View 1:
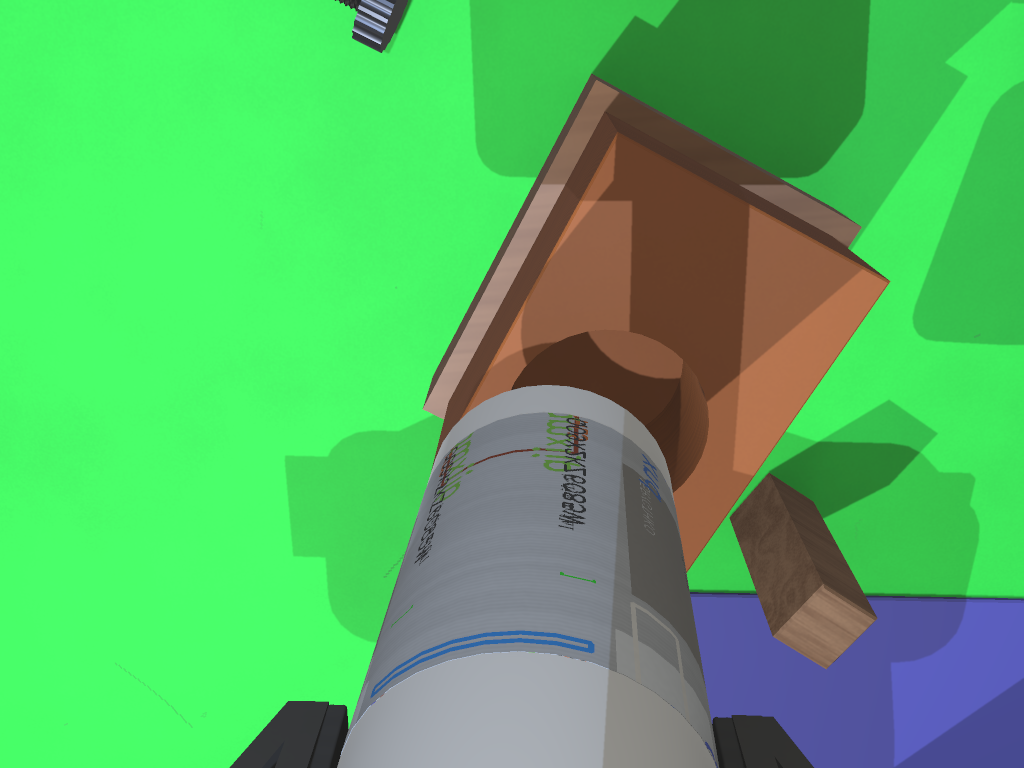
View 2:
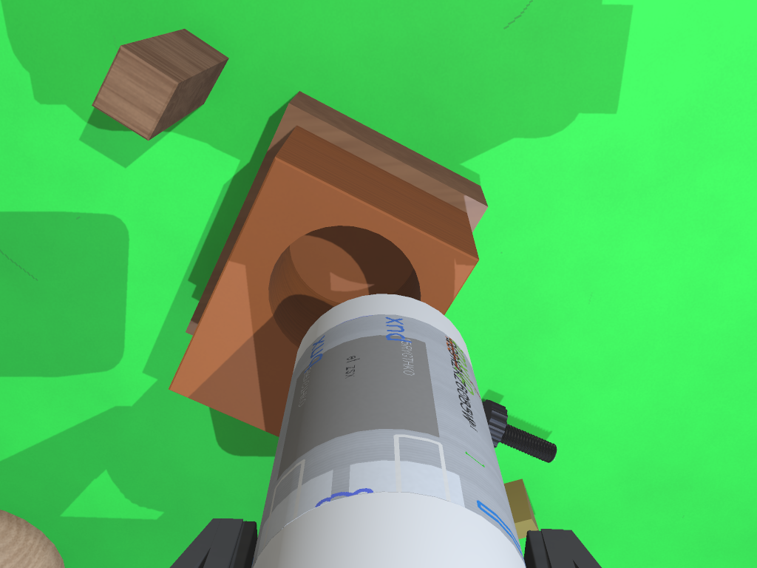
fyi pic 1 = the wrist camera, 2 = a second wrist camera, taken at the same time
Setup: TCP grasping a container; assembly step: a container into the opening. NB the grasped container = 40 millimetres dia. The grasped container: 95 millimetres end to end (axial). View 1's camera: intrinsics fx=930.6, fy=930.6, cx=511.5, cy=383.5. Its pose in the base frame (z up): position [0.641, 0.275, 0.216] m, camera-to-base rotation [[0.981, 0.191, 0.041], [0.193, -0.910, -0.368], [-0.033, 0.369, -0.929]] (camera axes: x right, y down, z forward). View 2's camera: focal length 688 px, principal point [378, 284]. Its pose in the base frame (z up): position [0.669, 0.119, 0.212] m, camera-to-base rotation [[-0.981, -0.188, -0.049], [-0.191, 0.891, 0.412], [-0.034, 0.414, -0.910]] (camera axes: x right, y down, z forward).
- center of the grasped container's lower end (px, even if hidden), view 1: [550, 489]
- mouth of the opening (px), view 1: [605, 427]
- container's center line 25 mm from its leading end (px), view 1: [544, 575]
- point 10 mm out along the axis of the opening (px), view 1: [608, 448]
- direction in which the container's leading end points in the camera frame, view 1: [0.07, -0.39, 0.92]
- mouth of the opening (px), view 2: [344, 297]
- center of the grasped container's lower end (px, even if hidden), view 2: [382, 370]
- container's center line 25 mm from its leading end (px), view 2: [384, 434]
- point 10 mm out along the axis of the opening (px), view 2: [341, 314]
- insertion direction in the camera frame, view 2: [0.03, -0.41, 0.91]
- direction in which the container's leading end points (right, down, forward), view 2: [-0.01, -0.39, 0.92]
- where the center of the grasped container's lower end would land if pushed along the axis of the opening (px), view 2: [386, 307]
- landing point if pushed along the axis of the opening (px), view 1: [549, 413]
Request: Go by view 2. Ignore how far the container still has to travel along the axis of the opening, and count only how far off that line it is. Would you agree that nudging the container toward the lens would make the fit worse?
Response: No
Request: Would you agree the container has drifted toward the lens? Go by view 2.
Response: No
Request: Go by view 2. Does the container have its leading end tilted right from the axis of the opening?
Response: no
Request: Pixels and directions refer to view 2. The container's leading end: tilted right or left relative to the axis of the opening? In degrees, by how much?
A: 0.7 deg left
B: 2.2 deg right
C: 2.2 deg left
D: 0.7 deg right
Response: C
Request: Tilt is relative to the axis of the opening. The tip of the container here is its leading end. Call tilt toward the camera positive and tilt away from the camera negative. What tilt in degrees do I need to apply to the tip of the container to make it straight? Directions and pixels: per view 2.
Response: +1.9°
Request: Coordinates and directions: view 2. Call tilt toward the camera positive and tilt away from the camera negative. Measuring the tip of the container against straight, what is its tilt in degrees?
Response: -1.9°
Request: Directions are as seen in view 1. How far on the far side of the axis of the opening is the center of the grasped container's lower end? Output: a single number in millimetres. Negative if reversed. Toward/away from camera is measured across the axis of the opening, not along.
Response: -4.0
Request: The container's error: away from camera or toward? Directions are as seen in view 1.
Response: Toward the camera.
